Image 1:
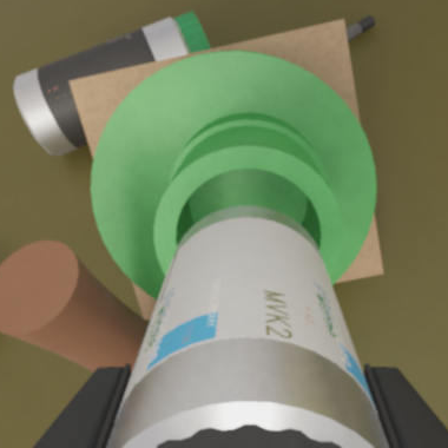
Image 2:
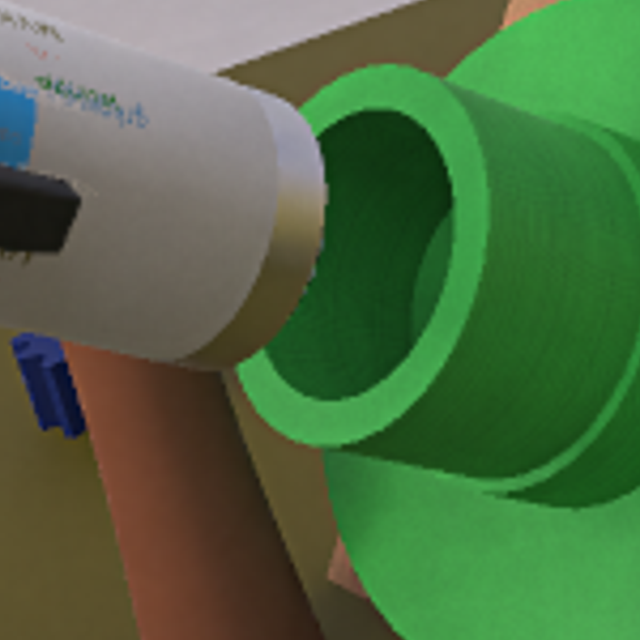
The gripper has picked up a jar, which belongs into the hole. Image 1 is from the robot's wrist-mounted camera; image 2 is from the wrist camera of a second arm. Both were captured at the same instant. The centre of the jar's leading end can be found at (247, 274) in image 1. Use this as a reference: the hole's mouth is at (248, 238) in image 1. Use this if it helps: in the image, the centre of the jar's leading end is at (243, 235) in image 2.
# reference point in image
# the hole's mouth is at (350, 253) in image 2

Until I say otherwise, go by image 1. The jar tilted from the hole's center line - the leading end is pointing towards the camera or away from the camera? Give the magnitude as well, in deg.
0 deg

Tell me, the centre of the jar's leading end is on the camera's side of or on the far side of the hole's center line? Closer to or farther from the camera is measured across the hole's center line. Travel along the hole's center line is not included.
Far side
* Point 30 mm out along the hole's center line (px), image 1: (248, 292)
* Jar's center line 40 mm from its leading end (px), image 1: (247, 389)
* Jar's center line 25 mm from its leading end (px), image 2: (88, 190)
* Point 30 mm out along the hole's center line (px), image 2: (177, 203)
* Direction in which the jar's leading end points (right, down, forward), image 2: [0.66, 0.19, 0.73]
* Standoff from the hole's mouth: 18.0 mm
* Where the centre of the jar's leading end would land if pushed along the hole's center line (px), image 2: (343, 263)
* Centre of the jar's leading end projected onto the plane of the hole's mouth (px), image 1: (247, 243)
